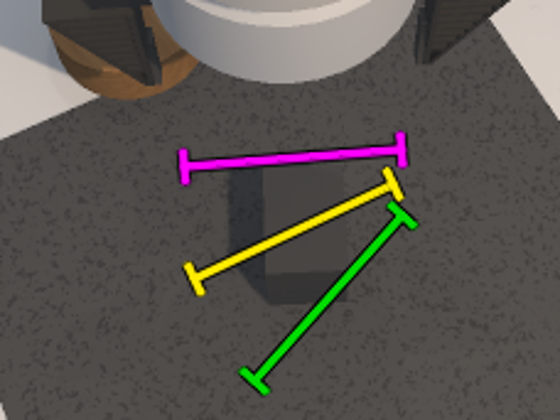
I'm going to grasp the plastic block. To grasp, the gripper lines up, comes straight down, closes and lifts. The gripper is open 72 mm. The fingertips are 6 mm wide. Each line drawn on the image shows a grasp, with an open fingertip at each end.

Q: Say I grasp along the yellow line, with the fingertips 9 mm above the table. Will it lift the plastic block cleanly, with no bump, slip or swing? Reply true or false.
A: true
